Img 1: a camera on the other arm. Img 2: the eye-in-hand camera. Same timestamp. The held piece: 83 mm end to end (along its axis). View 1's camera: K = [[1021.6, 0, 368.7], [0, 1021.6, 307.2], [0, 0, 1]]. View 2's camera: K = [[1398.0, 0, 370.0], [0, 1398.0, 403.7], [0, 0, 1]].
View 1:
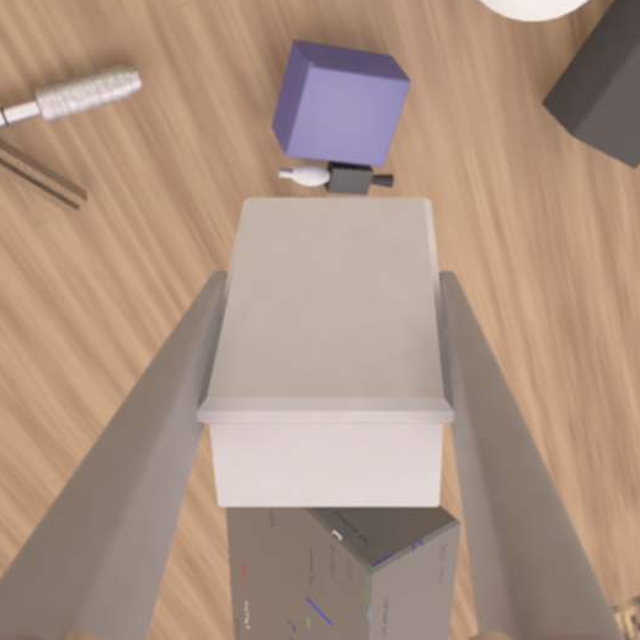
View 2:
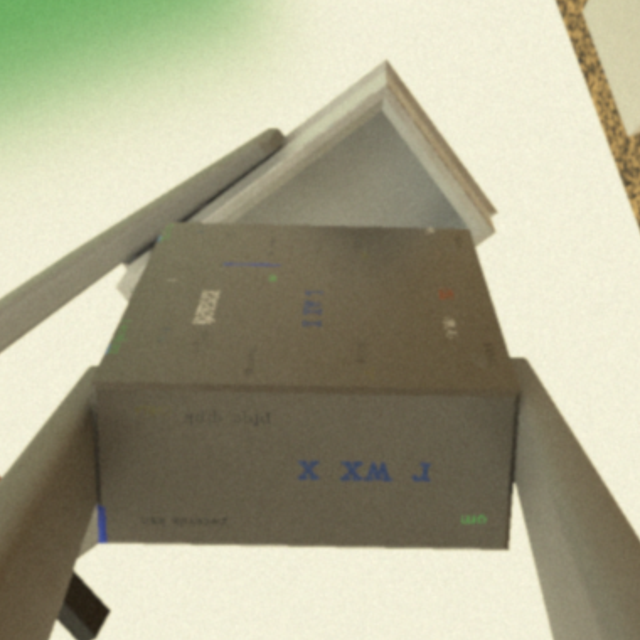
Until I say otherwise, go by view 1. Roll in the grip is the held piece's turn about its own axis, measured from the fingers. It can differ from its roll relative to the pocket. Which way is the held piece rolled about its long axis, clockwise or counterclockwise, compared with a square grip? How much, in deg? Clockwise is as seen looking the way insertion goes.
Clockwise, 2.5°
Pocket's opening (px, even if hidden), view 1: [334, 384]
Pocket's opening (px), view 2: [304, 260]
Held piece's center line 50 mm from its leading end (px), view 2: [311, 380]

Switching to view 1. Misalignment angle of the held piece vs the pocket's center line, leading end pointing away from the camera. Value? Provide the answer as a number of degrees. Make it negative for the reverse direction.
0.3
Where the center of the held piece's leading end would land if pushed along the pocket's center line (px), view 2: [321, 251]
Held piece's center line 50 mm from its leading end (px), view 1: [332, 623]

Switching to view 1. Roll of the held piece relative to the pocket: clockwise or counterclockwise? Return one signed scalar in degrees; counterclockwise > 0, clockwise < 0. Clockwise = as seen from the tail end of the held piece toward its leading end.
-38.4

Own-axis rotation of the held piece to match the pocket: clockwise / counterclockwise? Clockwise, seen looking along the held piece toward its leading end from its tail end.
Counterclockwise
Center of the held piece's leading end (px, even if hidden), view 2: [317, 285]

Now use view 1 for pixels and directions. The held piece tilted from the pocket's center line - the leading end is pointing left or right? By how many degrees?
Right, 1.8°

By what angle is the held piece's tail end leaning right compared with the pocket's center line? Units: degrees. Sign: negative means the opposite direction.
-1.8

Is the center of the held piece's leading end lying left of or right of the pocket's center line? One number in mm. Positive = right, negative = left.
-0.4

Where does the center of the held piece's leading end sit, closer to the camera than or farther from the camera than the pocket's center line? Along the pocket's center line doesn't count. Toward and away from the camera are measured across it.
Farther

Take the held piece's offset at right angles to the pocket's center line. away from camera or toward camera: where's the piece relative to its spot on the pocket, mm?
away from camera, 4.1 mm
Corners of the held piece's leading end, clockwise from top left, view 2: [171, 225], [464, 231], [458, 344], [174, 338]
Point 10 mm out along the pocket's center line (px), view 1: [335, 422]
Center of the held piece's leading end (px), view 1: [334, 469]
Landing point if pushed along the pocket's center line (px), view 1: [332, 371]

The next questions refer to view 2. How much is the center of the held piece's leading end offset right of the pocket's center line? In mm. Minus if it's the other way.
3.6

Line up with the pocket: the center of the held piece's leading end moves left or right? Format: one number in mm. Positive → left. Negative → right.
3.6

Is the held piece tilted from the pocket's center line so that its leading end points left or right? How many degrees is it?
Left, 0.8°
